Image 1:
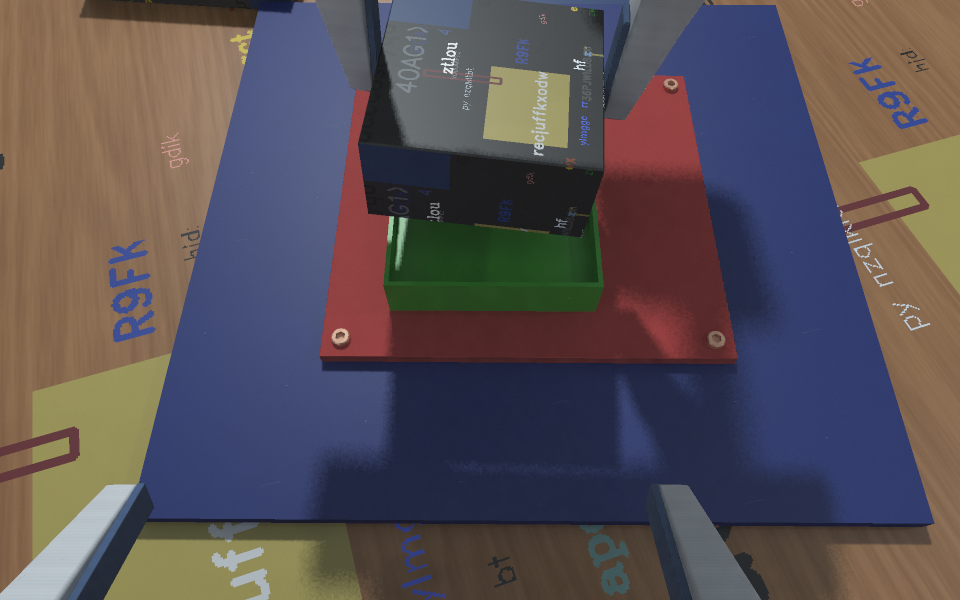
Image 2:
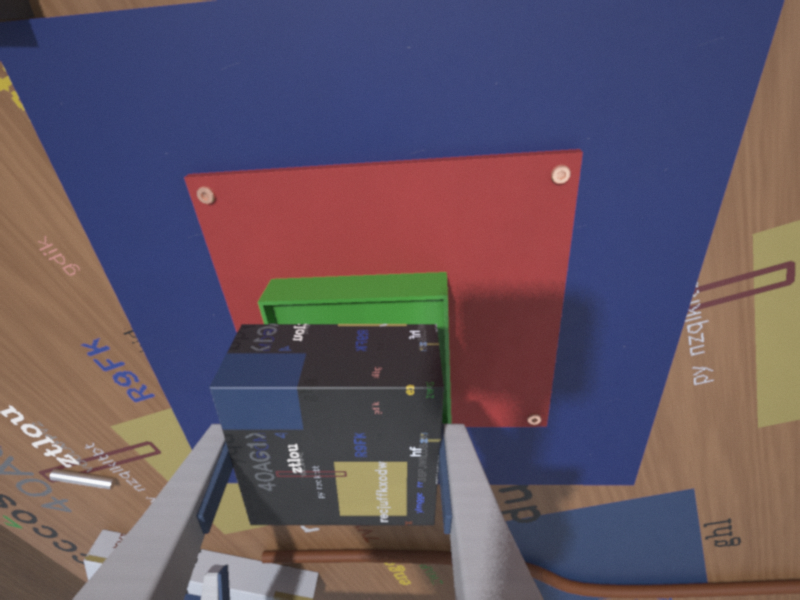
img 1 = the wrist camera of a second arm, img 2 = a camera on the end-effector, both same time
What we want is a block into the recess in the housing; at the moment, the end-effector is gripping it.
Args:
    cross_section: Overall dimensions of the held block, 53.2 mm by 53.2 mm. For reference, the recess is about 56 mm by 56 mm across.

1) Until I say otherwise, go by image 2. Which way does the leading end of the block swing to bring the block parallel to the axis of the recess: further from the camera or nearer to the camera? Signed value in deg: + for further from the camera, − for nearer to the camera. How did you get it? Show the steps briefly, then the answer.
Leading end at (345, 395)
20 mm back along its center line: (337, 448)
If it were straight, that would be at (333, 449)
The difference has a component of 1.5 px nearer to the camera
At about 2.44 px/mm, that's 1.5 / 2.44 = 0.6 mm
Its rear end leans asin(0.6 / 20) = 2° that way, so its leading end points further from the camera
Answer: -2

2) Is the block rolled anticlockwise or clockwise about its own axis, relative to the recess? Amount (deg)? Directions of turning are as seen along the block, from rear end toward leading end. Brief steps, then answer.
Across its leading end, its midline runs from (257, 395) to (432, 395)
Matched to the recess, that would run from (259, 400) to (432, 390)
So it's rolled about 5° clockwise
Answer: 5 deg clockwise

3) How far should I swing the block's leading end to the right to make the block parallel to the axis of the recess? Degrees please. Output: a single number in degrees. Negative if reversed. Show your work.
Leading end at (345, 395)
20 mm back along its center line: (337, 448)
If it were straight, that would be at (333, 449)
The difference has a component of 4.4 px to the right
At about 3.76 px/mm, that's 4.4 / 3.76 = 1.2 mm
Its rear end leans asin(1.2 / 20) = 3° that way, so its leading end points to the left
Answer: 3

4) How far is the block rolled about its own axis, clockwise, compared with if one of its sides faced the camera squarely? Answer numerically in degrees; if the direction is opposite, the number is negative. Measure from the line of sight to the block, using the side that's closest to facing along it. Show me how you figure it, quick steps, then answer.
Across its leading end, its midline runs from (257, 395) to (432, 395)
Square to the camera, that would run from (256, 384) to (431, 405)
So it's rolled about 10° anticlockwise
Answer: -10

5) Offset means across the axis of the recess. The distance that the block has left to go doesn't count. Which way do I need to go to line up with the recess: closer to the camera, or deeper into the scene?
Deeper into the scene.

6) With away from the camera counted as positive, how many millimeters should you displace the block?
3.8 mm
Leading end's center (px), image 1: (484, 146)
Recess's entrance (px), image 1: (493, 197)
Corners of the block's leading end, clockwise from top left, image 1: (400, 66), (584, 87), (581, 238), (368, 214)
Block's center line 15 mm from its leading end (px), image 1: (488, 103)
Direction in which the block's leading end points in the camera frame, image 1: [-0.07, 0.48, 0.88]
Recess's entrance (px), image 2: (362, 371)
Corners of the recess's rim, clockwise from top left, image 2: (262, 305), (443, 299), (448, 428), (298, 429)
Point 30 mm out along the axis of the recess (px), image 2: (348, 442)
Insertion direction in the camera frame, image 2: [0.06, -0.54, 0.84]
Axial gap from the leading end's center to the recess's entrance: 16.0 mm
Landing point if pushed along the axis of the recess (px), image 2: (353, 360)
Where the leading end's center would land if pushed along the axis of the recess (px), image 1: (484, 184)
